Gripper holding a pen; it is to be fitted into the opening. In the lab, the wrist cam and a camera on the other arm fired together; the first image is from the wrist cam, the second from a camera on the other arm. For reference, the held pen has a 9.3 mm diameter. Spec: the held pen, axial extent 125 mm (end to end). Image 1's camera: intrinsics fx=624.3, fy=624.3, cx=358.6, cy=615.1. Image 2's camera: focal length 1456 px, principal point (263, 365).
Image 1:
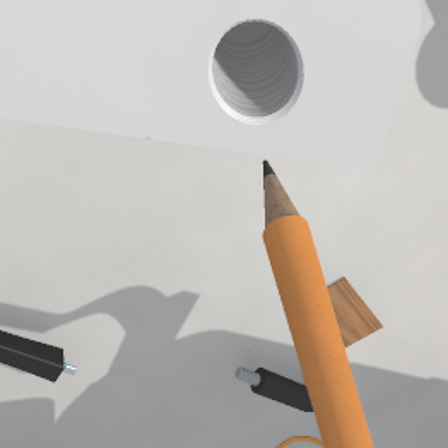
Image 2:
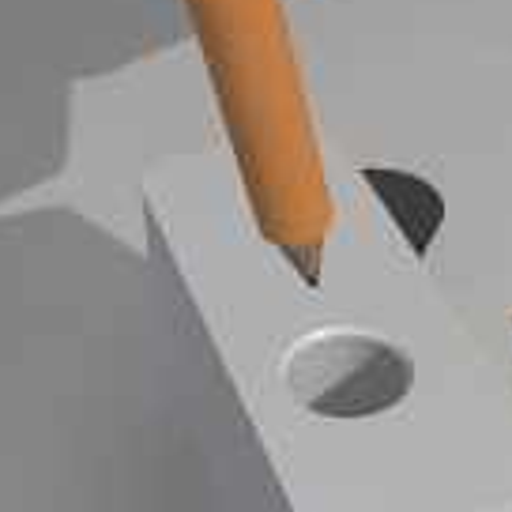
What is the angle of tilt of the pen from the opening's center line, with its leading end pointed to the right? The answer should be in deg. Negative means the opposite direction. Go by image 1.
-4
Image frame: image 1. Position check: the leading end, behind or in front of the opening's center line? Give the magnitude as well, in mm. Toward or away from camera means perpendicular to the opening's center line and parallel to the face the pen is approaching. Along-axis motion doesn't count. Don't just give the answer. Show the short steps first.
Image 1: leading end at (265, 161), opening at (256, 75)
Image 2: leading end at (313, 284), opening at (347, 370)
Let g be the gap along the axis, d the offset away from image 1's camera, and s the offset to the right in image 1
s ≈ -1.9 mm
In image 1 it looks 12.5 mm out along the axis: 0.55 g + 0.83 d + 0.01 s = 12.5
In image 2 it looks 10.9 mm out along the axis: 0.73 g - 0.46 d - 0.5 s = 10.9
Solving: g = 16.3 mm, d = 4.3 mm
Answer: 4.3 mm behind
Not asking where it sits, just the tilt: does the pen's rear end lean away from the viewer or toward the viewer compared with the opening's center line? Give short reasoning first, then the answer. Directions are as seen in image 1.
If it were straight, the pen would be seen about 38° from end-on
It's seen about 55° from end-on
Its rear end leans 55 - 38 = 17° away from the viewer, so its leading end points toward the viewer
Answer: Away
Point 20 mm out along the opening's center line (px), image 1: (273, 153)
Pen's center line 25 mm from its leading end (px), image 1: (301, 286)
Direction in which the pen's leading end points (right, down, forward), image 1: [-0.28, -0.96, -0.02]
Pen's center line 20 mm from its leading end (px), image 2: (285, 185)
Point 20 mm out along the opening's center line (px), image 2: (348, 255)
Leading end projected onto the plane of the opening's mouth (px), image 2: (314, 377)
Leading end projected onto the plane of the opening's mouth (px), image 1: (252, 100)
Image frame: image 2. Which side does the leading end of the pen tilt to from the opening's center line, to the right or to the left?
Right
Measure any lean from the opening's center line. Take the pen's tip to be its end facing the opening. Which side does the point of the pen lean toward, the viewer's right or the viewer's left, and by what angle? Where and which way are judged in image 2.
The viewer's right, 9°
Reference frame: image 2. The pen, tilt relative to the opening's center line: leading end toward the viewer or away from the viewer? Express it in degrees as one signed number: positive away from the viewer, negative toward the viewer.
14
